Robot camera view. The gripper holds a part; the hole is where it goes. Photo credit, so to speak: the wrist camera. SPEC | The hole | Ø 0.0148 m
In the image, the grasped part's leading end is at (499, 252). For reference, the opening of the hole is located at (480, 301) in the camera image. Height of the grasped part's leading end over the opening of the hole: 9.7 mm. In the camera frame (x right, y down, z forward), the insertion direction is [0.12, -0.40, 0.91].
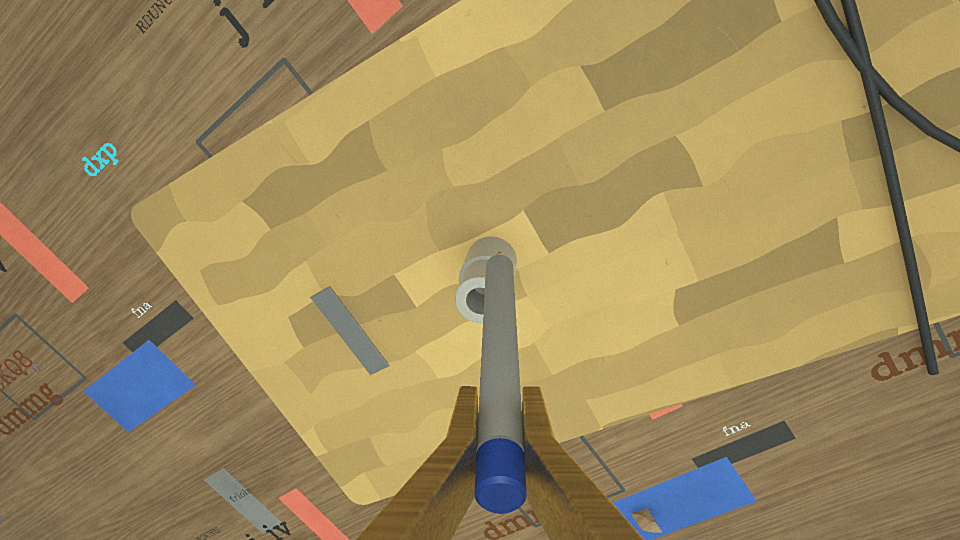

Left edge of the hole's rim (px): (466, 297)
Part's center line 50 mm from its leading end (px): (499, 309)
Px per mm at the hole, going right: 2.0
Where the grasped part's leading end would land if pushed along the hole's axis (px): (501, 245)
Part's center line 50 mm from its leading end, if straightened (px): (487, 303)
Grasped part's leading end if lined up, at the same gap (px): (478, 310)

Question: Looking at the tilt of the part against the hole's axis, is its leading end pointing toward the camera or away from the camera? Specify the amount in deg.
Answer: Toward, 1.2 degrees

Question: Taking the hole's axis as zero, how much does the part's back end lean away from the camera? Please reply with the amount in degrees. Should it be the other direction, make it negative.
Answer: 1.2

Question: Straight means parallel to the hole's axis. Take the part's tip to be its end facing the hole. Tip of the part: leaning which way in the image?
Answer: Left

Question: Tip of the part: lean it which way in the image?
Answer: Right

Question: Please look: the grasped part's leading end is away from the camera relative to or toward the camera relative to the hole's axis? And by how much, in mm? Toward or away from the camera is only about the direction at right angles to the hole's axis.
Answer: Toward, 31 mm
